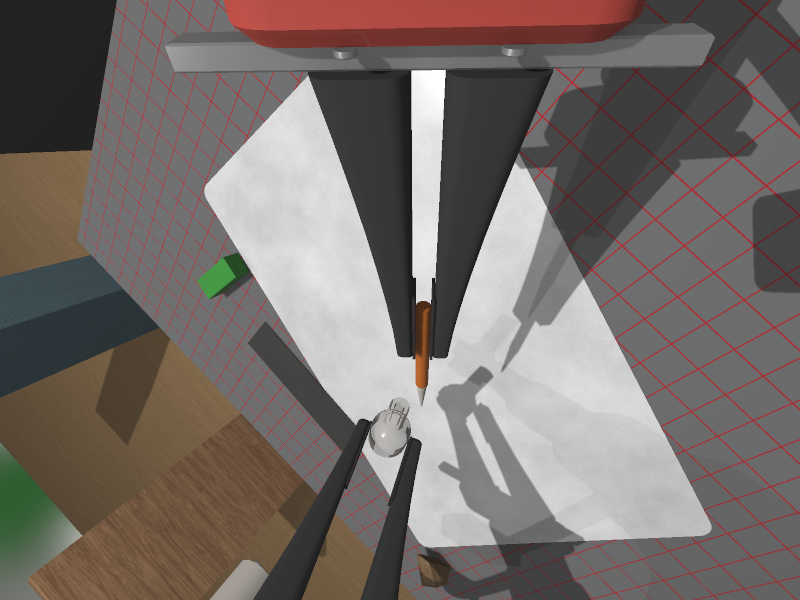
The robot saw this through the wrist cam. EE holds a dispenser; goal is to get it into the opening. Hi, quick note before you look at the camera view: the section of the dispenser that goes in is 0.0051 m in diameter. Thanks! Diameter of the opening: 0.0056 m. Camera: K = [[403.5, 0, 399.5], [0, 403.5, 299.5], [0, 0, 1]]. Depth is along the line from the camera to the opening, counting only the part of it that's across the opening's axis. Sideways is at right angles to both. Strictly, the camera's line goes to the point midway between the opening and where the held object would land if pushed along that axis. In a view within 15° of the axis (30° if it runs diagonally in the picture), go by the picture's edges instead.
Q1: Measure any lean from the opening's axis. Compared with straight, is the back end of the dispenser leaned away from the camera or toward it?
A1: Away from the camera

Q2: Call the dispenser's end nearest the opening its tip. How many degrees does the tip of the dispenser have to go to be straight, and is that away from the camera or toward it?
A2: 2°, away from the camera

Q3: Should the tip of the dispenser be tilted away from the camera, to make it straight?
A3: Yes

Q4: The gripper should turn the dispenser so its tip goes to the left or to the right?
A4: So the tip goes to the left.

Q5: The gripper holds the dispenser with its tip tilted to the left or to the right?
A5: The tip is tilted to the right.

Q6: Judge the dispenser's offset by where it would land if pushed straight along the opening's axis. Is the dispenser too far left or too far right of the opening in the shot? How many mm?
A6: Right, 10 mm

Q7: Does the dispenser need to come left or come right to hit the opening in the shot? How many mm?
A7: Left, 10 mm
